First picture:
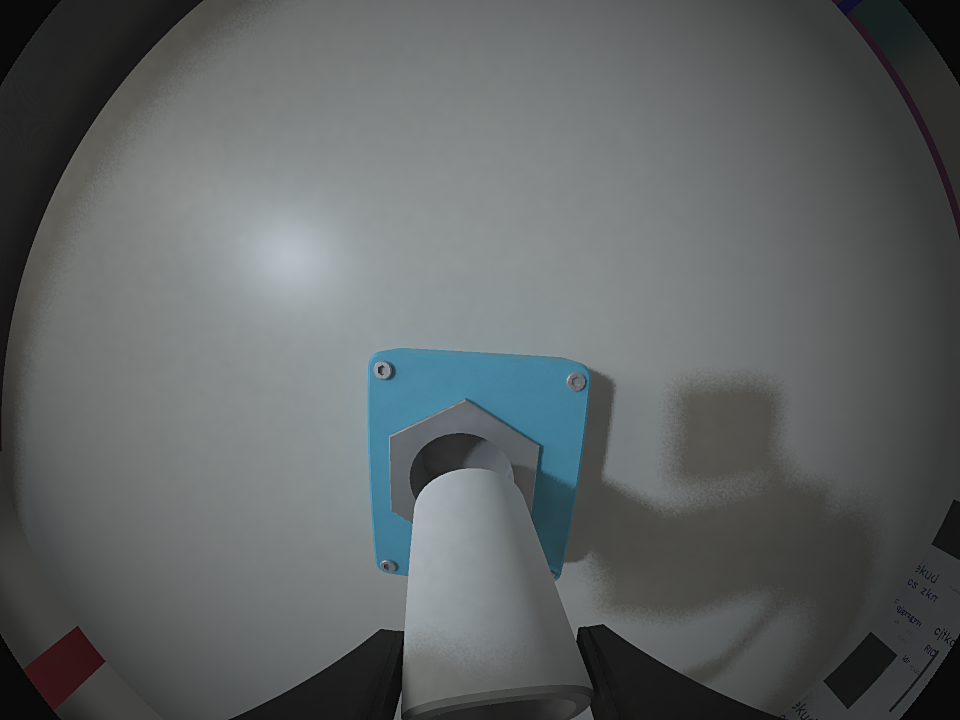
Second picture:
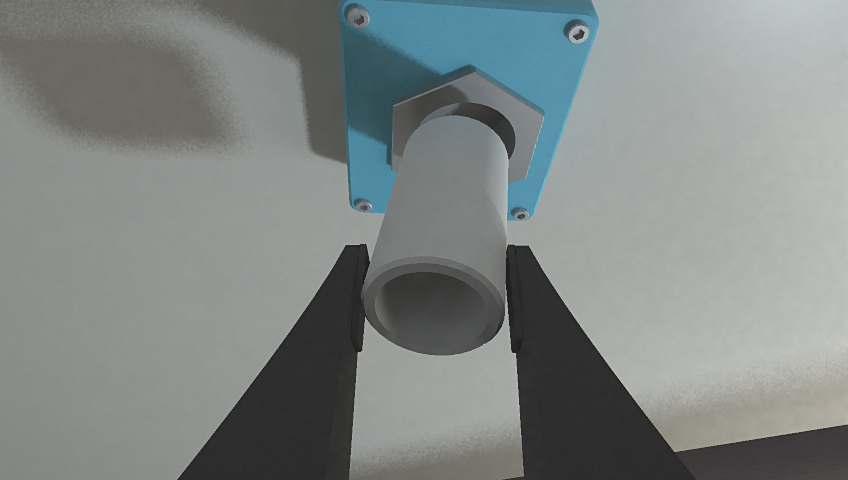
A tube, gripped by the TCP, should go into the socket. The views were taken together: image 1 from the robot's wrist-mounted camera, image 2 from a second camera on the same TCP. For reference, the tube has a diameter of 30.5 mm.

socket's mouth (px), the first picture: [461, 482]
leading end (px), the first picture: [470, 514]
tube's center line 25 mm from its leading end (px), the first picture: [479, 583]
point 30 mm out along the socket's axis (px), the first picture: [451, 537]
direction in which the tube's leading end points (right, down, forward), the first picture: [-0.10, -0.24, 0.96]
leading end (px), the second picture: [455, 163]
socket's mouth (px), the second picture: [463, 145]
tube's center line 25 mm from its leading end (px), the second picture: [446, 216]
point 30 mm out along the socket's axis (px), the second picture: [467, 216]
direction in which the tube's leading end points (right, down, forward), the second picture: [0.13, -0.65, 0.75]
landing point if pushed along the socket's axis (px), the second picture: [454, 135]
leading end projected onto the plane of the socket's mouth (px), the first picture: [472, 494]
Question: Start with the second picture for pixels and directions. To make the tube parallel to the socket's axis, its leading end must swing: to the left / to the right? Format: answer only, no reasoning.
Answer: left
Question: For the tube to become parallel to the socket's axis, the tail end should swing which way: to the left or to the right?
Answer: right
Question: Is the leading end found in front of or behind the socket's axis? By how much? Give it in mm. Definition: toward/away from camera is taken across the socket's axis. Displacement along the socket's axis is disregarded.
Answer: 4.2 mm in front
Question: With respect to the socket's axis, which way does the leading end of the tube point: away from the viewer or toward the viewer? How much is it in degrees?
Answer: 10° away
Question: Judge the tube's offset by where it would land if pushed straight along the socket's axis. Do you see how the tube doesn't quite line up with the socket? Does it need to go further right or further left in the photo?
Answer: It needs to go further right.
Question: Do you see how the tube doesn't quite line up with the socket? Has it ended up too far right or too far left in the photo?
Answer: It's ended up too far left.
